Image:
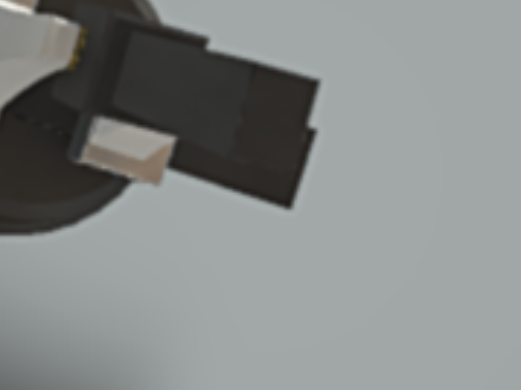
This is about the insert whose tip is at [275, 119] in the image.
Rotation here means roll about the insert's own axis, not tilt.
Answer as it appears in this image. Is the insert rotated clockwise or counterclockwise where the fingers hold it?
Counterclockwise
